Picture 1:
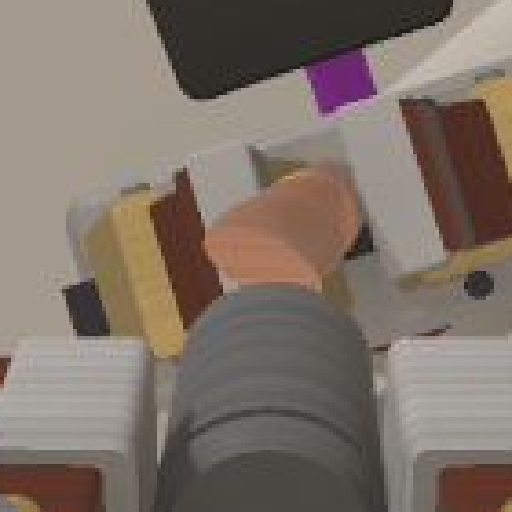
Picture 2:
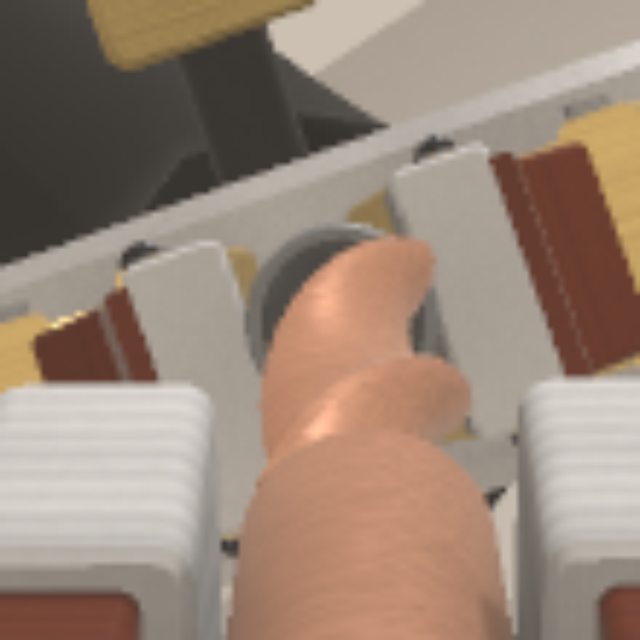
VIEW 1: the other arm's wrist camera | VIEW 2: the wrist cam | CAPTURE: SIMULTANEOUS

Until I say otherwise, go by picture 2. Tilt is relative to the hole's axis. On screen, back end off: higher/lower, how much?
Lower, 14°
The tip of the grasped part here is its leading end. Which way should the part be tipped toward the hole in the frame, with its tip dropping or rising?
dropping
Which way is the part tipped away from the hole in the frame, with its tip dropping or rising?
rising
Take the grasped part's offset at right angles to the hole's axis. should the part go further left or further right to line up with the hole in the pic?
further left
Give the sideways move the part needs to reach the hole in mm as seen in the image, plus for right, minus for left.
-1.5 mm
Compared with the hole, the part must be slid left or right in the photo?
Left
